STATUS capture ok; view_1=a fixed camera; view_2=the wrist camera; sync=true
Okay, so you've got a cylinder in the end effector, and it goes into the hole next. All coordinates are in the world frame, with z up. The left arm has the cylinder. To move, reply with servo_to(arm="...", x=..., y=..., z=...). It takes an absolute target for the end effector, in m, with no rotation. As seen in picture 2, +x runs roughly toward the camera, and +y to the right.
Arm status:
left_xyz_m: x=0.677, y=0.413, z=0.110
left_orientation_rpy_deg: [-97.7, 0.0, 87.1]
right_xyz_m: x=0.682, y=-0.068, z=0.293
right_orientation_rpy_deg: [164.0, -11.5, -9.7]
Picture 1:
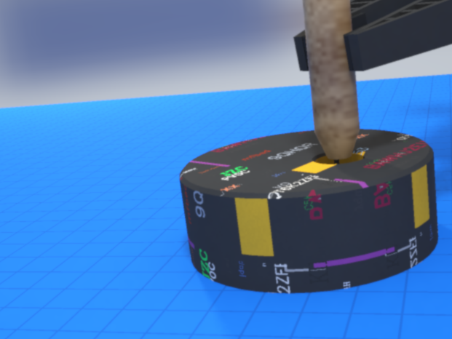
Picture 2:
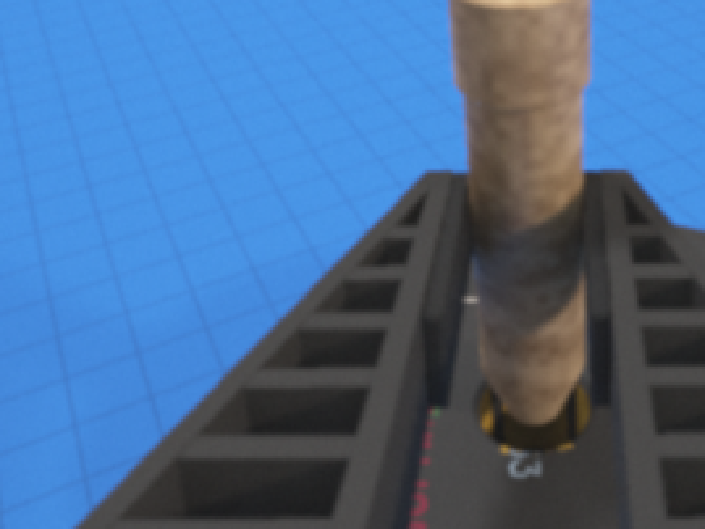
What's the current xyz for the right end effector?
x=0.682, y=-0.068, z=0.293
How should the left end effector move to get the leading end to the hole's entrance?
servo_to(arm="left", x=0.677, y=0.413, z=0.110)
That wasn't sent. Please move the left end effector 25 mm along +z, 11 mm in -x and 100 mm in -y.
servo_to(arm="left", x=0.666, y=0.313, z=0.135)
